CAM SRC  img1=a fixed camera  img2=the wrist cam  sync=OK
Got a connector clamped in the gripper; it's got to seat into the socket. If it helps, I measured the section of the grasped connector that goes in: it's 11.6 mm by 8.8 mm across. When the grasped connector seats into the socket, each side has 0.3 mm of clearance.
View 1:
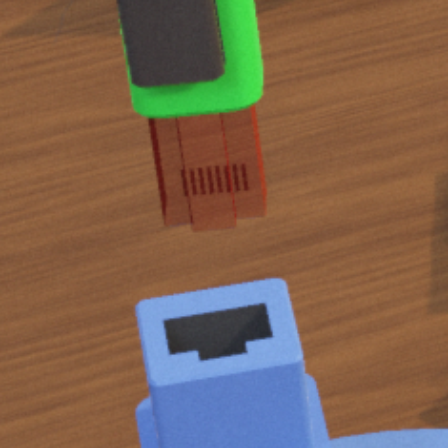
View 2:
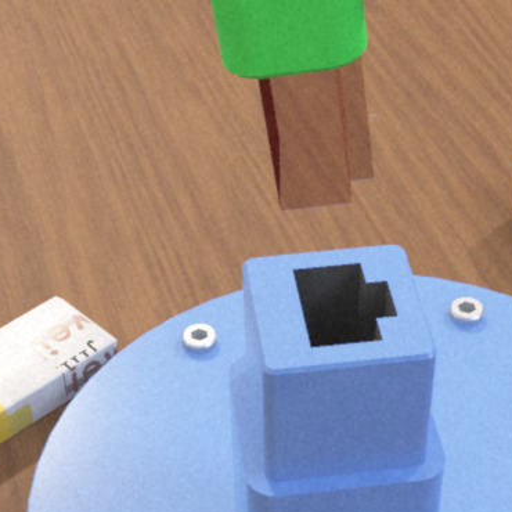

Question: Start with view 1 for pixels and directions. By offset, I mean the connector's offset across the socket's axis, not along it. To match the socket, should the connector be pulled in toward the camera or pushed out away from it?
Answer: Pulled in

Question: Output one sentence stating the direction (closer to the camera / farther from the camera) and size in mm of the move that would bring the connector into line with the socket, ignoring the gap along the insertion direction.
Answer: Move it 2.1 mm closer to the camera.
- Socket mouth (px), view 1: (217, 328)

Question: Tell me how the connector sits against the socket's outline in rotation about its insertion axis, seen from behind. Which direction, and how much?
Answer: Clockwise, 8 degrees

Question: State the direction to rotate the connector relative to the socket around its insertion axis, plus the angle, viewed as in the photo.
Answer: counterclockwise, 8°
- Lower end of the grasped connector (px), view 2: (314, 170)
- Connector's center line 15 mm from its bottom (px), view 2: (294, 31)
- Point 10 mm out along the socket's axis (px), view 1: (207, 259)
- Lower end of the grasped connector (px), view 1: (216, 209)
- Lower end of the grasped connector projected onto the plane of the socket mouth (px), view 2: (313, 294)
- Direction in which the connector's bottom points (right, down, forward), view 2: [0.14, 0.69, 0.71]

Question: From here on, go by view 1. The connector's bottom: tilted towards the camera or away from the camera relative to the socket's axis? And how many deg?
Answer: Towards, 7°

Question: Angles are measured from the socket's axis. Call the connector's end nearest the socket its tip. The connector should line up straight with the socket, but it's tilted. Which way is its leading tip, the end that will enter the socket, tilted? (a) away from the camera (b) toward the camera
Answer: b
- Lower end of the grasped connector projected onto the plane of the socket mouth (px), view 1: (231, 315)
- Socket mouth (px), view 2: (336, 303)

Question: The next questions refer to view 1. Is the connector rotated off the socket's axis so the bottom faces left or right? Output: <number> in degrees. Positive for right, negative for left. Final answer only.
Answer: 0

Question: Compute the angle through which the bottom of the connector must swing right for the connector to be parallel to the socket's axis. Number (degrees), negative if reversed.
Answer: 0
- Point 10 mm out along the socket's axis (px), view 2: (338, 225)

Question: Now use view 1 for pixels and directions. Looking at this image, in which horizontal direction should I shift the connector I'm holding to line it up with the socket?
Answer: To the left.

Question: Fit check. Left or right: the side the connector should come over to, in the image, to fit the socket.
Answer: Left
